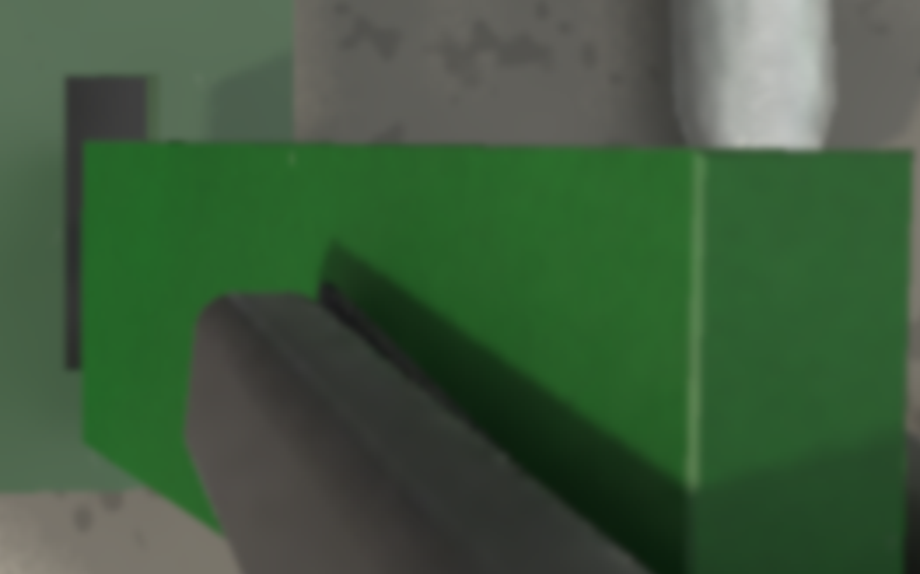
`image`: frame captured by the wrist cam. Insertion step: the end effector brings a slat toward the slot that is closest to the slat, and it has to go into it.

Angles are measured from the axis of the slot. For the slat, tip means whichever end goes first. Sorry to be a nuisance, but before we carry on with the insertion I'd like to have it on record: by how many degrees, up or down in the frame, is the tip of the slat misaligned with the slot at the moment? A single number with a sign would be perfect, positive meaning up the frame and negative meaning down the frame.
+1.8°
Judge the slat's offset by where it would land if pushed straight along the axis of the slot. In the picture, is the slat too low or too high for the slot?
It's too low in the picture.
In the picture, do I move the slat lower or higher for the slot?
Move it higher in the picture.
